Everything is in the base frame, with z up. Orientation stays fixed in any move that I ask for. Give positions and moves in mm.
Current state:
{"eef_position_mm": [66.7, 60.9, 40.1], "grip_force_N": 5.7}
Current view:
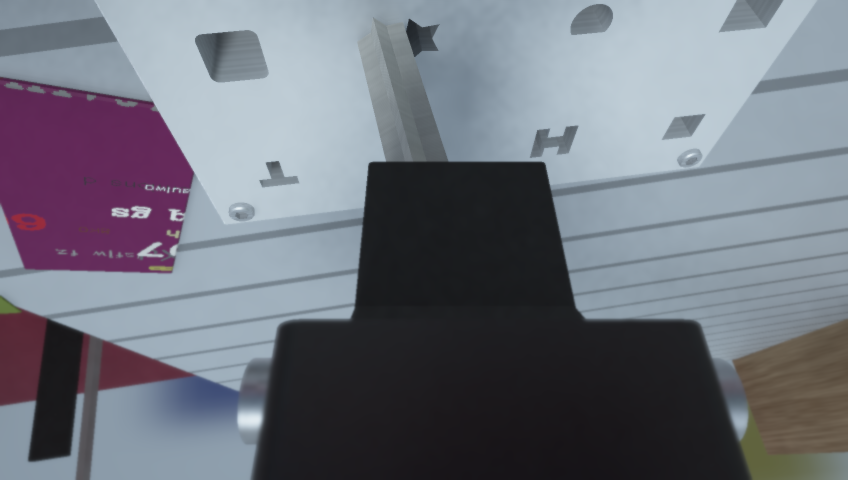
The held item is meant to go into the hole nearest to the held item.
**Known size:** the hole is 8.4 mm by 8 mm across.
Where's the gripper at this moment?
[66.7, 60.9, 40.1]
